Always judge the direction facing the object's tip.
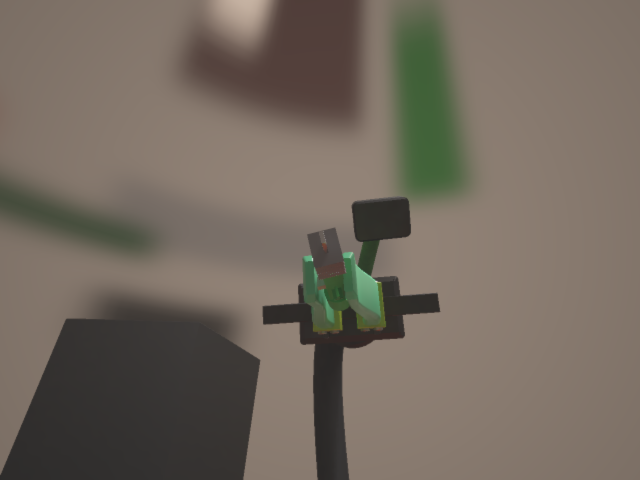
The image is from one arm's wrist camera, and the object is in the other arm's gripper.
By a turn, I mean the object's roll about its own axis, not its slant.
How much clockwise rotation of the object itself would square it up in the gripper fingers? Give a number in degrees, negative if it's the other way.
10
